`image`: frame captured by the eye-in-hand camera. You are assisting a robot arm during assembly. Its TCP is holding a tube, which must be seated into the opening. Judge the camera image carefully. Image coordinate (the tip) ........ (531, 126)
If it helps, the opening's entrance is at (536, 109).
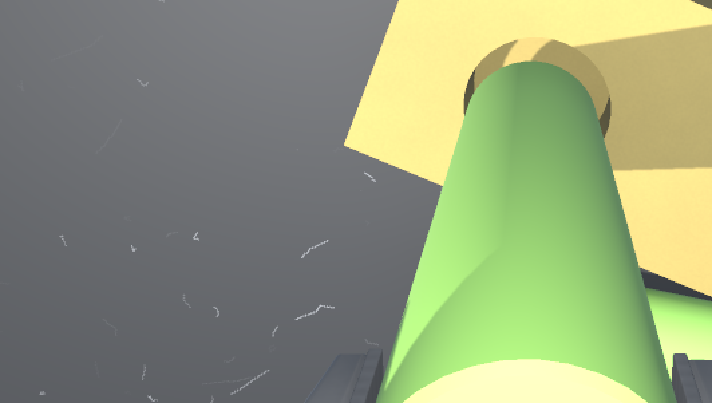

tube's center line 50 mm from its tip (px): (530, 201)
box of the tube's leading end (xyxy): [465, 61, 596, 188]
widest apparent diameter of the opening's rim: 148 px
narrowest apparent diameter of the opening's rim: 138 px
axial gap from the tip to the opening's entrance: 10.2 mm
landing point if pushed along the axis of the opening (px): (534, 111)
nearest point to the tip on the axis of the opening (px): (534, 123)
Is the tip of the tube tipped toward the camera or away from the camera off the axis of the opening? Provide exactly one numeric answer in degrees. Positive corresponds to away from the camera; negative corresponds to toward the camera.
5.8
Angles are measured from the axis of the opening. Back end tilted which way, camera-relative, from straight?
Toward the camera.
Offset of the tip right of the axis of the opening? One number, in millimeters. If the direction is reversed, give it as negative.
-0.5
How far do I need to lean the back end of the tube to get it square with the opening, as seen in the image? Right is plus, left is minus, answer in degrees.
-2.8°
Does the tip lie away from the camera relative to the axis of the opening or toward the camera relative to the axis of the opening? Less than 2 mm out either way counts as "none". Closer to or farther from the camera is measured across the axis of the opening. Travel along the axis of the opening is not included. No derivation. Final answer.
none
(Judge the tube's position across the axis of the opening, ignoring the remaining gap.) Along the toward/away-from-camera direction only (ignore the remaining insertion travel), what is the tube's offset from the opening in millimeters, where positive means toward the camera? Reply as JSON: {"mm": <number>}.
{"mm": -0.7}
